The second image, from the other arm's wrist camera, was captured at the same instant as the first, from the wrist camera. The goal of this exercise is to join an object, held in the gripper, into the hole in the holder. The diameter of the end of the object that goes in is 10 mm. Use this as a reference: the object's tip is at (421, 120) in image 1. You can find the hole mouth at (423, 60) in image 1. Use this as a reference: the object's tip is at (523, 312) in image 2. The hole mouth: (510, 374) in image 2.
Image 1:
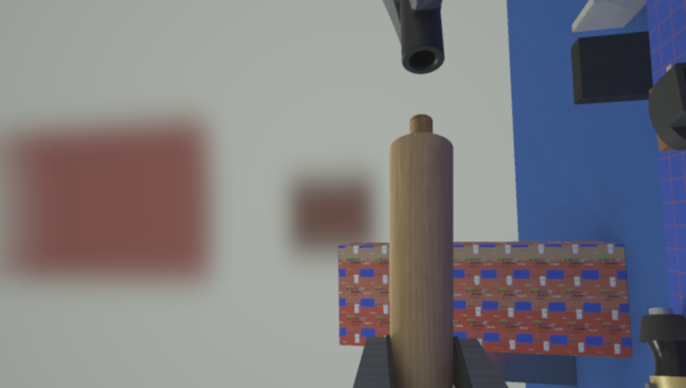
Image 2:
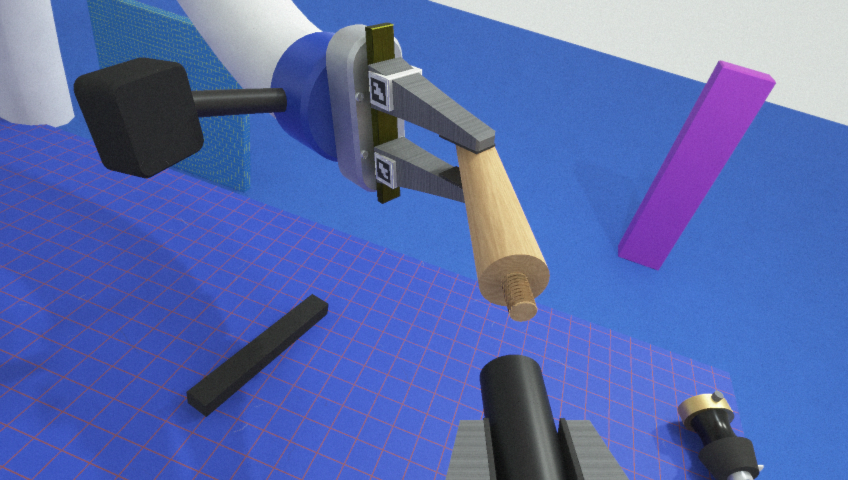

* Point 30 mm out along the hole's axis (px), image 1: (426, 119)
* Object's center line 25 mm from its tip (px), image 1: (421, 171)
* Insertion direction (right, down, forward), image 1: [0.02, -0.92, 0.40]
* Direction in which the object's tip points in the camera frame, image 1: [0.07, -0.89, 0.44]
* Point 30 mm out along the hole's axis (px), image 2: (496, 303)
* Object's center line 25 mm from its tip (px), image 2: (508, 262)
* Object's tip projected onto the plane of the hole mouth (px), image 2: (538, 372)
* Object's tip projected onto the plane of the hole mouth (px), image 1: (418, 73)
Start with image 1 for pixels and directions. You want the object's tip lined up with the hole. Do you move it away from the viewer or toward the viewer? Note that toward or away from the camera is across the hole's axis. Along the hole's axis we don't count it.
Toward
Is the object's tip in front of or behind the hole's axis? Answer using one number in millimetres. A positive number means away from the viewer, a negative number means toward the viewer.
8.0
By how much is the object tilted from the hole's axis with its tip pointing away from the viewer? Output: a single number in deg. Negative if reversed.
3.4
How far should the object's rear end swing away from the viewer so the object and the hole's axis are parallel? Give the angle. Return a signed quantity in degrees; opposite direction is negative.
3.4
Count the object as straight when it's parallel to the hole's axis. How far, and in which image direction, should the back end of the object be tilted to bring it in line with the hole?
2.4° to the right
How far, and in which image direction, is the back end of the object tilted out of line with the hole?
2.4° to the left
